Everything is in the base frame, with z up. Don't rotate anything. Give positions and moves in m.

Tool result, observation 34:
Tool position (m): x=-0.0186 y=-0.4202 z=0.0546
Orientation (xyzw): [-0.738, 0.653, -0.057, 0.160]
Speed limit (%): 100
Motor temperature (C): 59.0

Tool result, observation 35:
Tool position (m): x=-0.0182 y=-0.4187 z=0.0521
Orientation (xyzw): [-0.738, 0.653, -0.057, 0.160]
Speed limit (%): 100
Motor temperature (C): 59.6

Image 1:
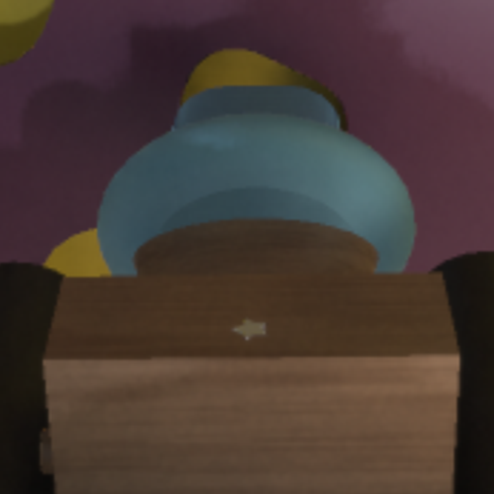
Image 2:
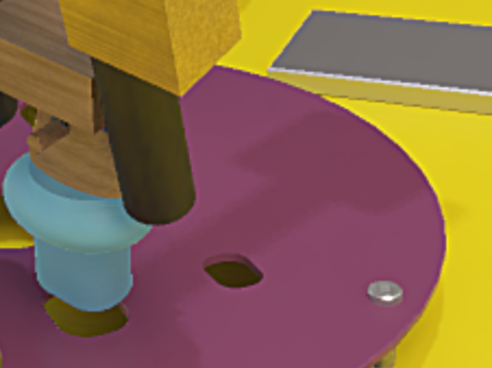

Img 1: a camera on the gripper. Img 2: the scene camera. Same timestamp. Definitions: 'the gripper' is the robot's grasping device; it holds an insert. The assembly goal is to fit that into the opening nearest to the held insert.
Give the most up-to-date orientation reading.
[-0.738, 0.653, -0.057, 0.160]
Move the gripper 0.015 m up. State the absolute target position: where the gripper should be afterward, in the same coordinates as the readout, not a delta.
x=-0.0182 y=-0.4187 z=0.0671
